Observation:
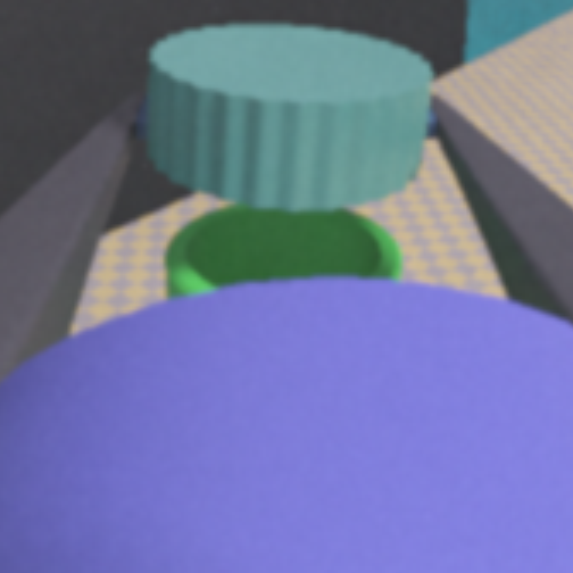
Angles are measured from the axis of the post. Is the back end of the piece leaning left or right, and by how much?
Right, 3°
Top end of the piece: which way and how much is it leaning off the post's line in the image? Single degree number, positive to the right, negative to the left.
3°
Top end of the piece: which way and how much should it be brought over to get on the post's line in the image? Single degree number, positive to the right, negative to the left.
-3°
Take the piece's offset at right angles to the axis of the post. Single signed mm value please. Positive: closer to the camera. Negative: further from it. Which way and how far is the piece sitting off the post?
-4.5
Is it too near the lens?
No
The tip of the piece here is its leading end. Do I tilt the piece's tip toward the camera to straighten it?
No.
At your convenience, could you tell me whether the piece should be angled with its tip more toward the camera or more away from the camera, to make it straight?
Away
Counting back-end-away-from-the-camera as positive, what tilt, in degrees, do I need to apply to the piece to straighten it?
-2 degrees
